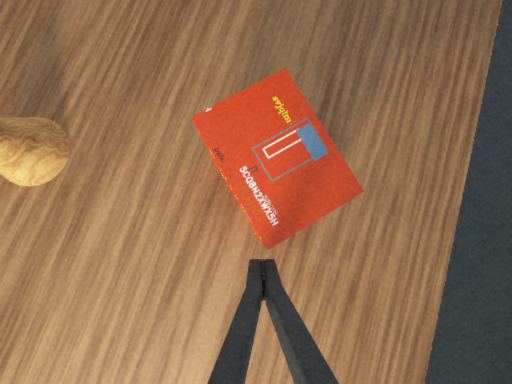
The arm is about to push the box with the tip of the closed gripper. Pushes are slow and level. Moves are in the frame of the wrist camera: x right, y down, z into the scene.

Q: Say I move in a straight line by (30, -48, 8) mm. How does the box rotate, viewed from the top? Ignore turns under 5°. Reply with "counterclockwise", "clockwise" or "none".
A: counterclockwise
